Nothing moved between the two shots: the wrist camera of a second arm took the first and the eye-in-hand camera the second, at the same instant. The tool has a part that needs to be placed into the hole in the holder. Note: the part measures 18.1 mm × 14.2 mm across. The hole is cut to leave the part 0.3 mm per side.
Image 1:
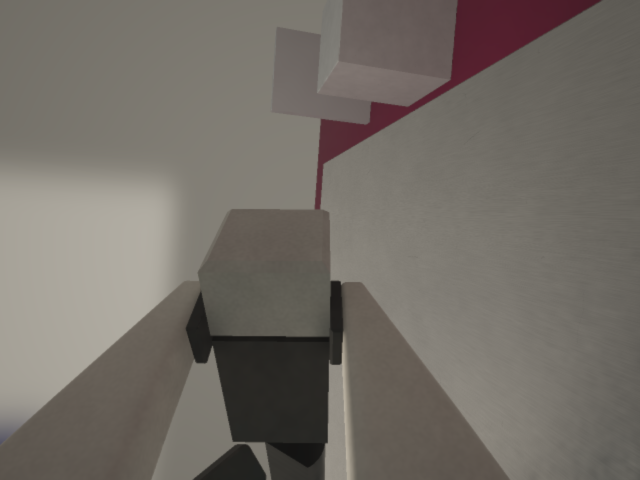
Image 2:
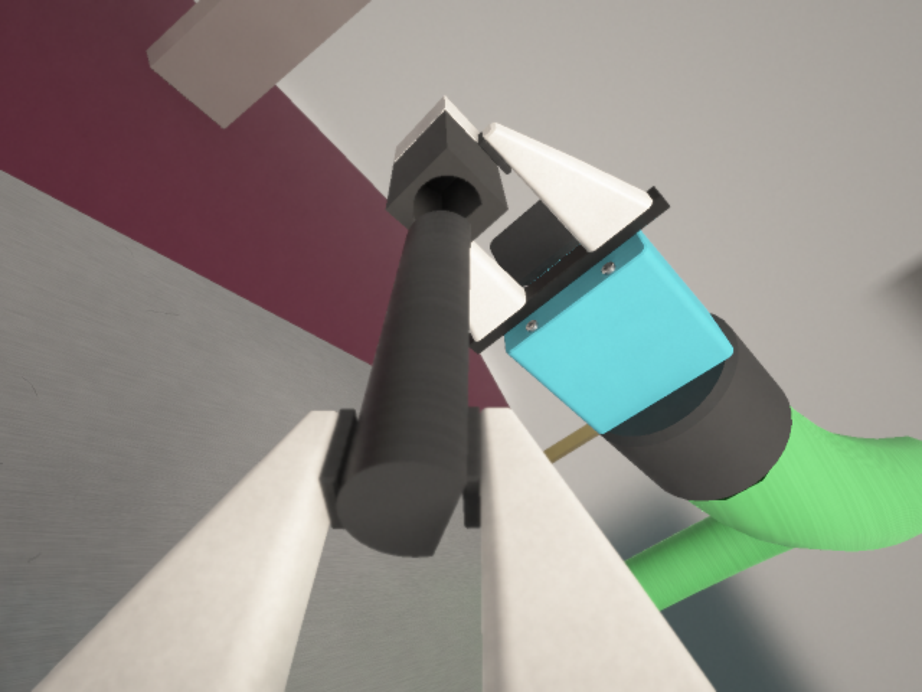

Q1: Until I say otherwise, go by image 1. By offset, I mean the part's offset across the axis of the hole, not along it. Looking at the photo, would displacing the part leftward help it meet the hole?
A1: Yes
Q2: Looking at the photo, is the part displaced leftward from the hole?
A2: No
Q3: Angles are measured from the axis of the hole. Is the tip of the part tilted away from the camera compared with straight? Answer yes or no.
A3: no
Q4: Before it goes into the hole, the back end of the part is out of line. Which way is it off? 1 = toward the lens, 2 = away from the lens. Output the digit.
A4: 2
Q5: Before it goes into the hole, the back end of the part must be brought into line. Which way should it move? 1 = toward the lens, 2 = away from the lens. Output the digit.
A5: 1
